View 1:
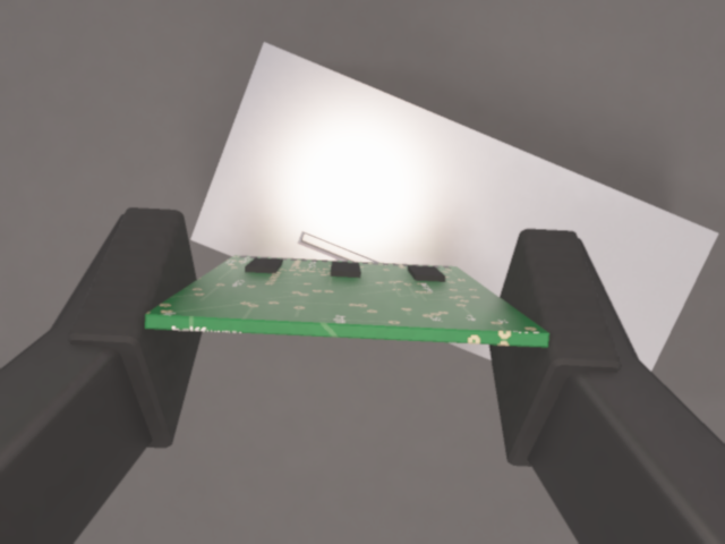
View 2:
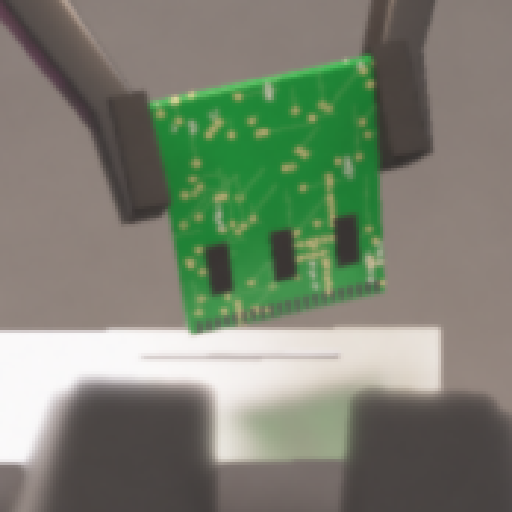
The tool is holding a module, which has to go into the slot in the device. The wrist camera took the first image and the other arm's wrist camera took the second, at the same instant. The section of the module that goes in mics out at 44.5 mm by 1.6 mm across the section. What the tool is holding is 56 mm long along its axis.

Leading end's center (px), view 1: [345, 264]
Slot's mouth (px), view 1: [396, 276]
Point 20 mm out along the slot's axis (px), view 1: [404, 291]
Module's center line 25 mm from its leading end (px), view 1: [346, 285]
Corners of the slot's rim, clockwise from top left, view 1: [303, 233], [491, 310], [488, 318], [300, 242]
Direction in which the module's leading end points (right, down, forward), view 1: [-0.02, -0.14, 0.99]
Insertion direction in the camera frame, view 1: [0.00, -0.14, 0.99]
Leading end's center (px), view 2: [287, 313]
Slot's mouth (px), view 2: [239, 355]
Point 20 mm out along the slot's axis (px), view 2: [230, 282]
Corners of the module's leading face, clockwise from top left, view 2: [190, 333], [382, 289], [384, 292], [191, 338]
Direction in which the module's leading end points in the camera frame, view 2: [0.09, 0.72, 0.69]
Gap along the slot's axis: 11 mm
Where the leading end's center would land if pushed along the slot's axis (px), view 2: [291, 353]
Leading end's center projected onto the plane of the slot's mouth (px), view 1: [346, 258]
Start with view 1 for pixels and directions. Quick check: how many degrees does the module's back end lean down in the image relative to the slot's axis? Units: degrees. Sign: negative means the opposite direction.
0
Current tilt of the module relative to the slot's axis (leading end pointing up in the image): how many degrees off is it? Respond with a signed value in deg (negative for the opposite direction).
0
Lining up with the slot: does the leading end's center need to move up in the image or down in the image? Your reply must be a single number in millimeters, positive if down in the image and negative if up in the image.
4
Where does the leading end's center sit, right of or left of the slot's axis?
Left
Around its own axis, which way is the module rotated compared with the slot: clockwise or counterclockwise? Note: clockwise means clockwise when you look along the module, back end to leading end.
Counterclockwise
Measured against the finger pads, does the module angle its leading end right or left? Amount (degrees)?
Left, 1 degree
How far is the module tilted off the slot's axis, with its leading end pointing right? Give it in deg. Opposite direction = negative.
-1
